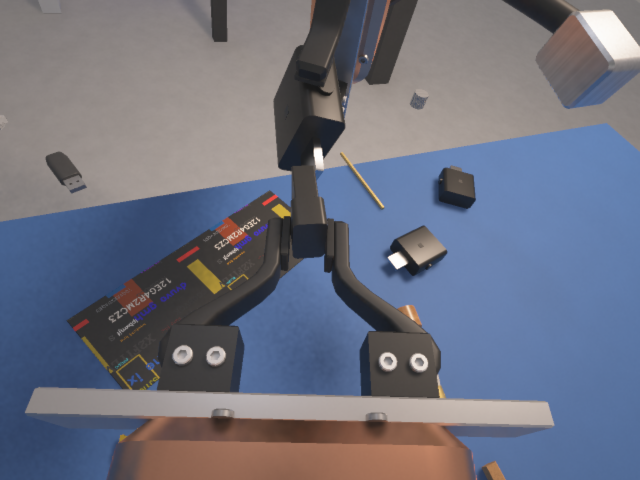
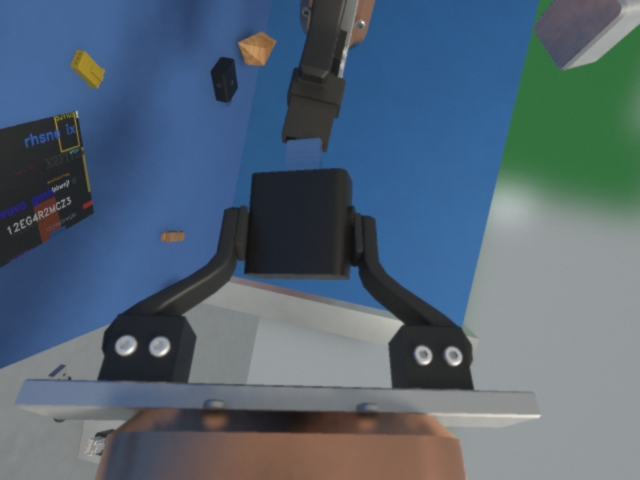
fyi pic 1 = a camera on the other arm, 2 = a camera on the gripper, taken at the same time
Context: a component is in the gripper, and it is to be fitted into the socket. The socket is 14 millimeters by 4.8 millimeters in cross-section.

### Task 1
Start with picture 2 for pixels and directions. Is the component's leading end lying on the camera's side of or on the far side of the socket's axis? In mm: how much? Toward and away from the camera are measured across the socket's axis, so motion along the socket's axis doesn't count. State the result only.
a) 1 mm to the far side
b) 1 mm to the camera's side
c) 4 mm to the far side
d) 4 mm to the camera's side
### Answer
d

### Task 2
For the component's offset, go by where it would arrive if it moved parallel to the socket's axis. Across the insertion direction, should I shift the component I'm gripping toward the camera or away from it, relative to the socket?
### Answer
I should shift it away from the camera.

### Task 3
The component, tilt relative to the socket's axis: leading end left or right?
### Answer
left

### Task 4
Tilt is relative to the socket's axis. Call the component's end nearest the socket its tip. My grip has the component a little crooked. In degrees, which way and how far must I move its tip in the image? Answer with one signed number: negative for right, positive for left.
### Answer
-9.3°

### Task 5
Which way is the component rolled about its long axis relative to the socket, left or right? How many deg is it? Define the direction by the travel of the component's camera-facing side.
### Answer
left, 19.0 degrees

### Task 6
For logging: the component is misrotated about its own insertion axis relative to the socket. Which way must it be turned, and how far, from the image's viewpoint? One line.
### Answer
clockwise 19.0 degrees

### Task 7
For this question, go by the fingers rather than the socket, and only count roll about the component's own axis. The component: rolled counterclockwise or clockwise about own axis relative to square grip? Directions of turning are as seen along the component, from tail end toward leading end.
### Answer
counterclockwise
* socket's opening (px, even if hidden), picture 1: (302, 182)
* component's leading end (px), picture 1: (313, 179)
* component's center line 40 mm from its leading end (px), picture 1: (303, 96)
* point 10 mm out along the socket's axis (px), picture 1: (300, 162)
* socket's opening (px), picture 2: (304, 143)
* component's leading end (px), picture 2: (304, 140)
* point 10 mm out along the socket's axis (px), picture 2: (298, 168)
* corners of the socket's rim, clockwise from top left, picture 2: (285, 135), (324, 144), (322, 150), (285, 141)
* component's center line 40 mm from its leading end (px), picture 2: (298, 252)
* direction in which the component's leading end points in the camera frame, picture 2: [0.04, -0.98, 0.20]
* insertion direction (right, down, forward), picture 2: [0.20, -0.96, 0.21]
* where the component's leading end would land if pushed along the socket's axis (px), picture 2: (305, 138)
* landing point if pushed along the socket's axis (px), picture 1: (313, 181)
